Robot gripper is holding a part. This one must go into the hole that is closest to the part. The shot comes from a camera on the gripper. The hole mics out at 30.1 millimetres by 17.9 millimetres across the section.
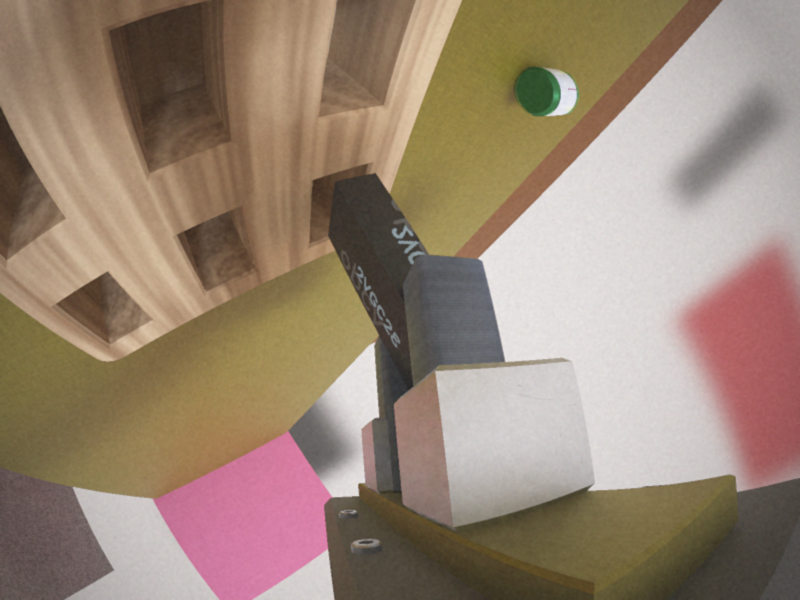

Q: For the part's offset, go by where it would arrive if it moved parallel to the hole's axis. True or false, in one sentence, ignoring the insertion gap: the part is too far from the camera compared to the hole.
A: False, it is not too far from the camera.
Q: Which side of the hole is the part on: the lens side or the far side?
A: the lens side
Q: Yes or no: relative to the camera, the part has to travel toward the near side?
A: No
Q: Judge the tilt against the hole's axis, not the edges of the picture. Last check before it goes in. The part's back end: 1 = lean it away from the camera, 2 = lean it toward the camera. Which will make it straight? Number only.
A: 1
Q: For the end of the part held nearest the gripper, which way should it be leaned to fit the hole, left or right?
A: right
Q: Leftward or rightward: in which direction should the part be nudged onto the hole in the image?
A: Leftward
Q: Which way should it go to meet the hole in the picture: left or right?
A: Left
